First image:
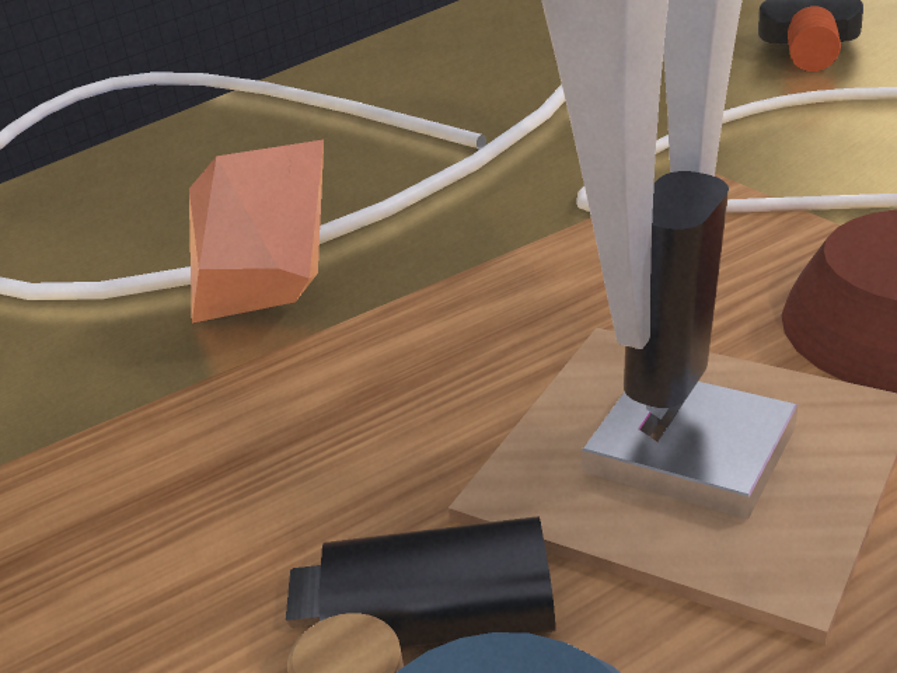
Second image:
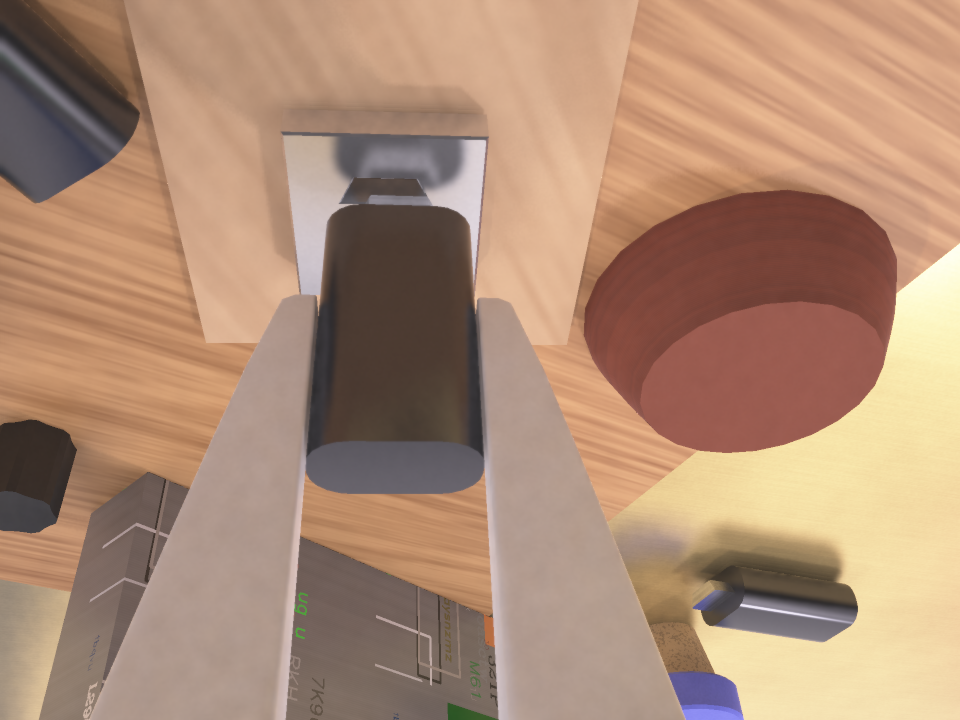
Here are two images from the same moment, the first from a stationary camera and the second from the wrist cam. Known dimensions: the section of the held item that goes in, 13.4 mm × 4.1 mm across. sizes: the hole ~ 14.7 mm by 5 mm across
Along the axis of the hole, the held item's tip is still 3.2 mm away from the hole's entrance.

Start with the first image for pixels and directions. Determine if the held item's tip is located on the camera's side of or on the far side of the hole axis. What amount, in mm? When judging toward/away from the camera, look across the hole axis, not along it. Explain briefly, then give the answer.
The first image: tip at [663, 400], hole at [659, 418]
The second image: tip at [399, 204], hole at [385, 191]
Let g be the gap along the axis, d the offset away from the first image's camera, and s the offset to the right in the first image
s ≈ 0.9 mm
In the first image it looks 3.8 mm out along the axis: 0.79 g + 0.61 d = 3.8
In the second image it looks 2.2 mm across the axis (right is positive): 0.92 d + 0.4 s = 2.2
Solving: g = 3.3 mm, d = 2.0 mm
Final answer: far side, 2.0 mm
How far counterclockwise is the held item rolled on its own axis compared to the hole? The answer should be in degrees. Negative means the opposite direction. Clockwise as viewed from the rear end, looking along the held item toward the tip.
-1
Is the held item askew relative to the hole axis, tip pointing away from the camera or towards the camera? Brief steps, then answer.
If it were straight, the held item would be seen about 53° from end-on
It's seen about 52° from end-on
Its rear end leans 53 - 52 = 1° towards the camera, so its tip points away from the camera
Final answer: away
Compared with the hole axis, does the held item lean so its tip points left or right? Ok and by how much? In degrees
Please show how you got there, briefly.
Tip at [663, 400]
30 mm back along its center line: [673, 283]
If it were straight, that would be at [663, 280]
The difference has a component of 10.1 px right
At about 5.09 px/mm, that's 10.1 / 5.09 = 2.0 mm
Its rear end leans asin(2.0 / 30) = 4° that way, so its tip points left
Final answer: left, 4°
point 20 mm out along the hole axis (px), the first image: [659, 341]
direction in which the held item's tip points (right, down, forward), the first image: [0.05, 0.81, 0.58]
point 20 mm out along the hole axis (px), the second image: [383, 277]
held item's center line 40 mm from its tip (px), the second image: [396, 411]
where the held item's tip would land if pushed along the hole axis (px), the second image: [399, 191]
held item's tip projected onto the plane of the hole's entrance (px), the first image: [663, 412]
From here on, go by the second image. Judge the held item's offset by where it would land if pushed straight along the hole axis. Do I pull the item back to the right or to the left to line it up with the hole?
left
